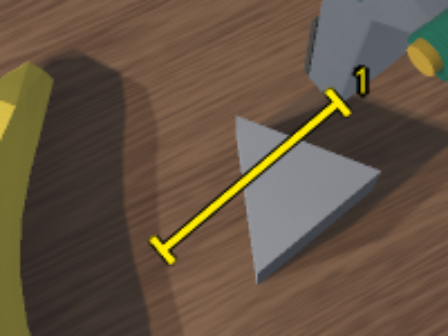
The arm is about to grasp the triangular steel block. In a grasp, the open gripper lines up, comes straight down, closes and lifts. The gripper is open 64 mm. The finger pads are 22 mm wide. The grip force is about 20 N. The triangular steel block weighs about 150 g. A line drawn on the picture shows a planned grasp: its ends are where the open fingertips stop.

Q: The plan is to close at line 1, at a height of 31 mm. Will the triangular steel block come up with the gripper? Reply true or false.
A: false
